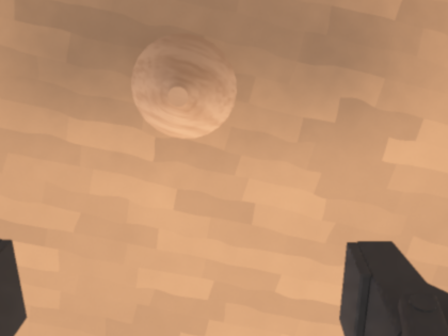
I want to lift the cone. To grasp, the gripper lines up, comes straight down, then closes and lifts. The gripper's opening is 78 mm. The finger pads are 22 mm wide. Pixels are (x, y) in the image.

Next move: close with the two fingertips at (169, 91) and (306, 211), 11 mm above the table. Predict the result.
A finger hits the cone on the way in.
